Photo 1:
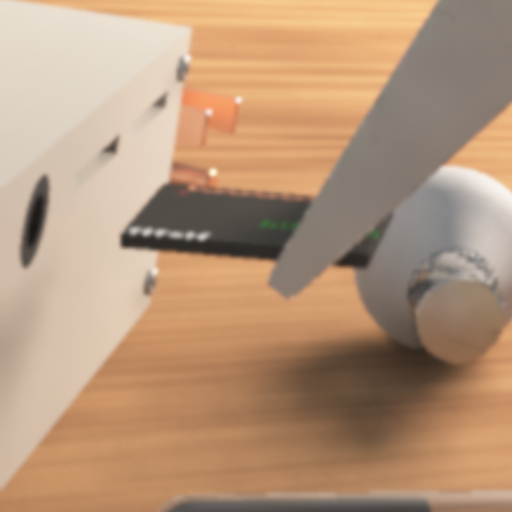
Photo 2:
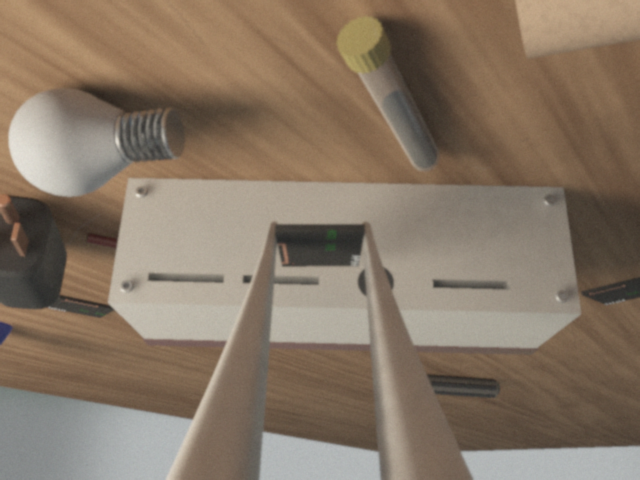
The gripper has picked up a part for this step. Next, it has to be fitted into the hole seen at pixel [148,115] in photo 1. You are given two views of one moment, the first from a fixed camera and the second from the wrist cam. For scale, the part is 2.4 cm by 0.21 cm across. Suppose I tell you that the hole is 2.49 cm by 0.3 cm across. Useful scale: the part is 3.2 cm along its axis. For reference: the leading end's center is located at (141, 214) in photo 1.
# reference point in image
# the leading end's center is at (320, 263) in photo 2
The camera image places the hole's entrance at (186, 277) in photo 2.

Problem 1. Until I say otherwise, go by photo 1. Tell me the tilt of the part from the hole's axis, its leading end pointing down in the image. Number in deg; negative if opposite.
4
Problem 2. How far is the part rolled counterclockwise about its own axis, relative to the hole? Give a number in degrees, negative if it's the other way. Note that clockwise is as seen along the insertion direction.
1
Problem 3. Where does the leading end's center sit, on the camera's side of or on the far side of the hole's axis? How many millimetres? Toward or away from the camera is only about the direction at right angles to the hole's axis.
42 mm to the camera's side
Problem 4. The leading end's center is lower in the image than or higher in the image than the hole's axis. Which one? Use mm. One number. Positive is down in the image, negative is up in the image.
14
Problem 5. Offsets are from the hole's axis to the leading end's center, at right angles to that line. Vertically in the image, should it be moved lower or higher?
Higher
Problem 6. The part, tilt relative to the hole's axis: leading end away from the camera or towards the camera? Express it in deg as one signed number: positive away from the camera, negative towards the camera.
1
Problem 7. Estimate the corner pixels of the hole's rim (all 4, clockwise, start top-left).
(130, 124), (168, 89), (165, 108), (127, 144)
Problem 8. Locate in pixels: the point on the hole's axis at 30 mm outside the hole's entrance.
(346, 146)
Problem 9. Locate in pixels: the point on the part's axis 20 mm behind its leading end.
(291, 227)
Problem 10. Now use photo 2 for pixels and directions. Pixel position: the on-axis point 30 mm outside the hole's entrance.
(165, 241)
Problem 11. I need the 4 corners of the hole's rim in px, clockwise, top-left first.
(148, 272), (224, 274), (223, 282), (147, 281)
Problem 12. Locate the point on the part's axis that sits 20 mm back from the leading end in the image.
(320, 242)
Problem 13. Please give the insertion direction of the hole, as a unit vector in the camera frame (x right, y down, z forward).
[0.00, 0.39, 0.92]
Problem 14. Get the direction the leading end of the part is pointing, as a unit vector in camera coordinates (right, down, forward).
[0.01, 0.34, 0.94]
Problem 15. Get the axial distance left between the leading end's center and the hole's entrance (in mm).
10
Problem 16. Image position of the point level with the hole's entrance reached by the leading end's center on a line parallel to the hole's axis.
(320, 274)
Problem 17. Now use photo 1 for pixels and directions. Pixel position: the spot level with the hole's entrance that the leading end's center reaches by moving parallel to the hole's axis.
(69, 203)
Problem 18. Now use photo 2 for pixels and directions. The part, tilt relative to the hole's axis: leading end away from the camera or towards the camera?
away
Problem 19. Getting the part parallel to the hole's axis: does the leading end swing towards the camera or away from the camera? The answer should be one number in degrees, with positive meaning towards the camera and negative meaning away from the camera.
3
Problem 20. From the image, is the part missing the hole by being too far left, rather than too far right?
No
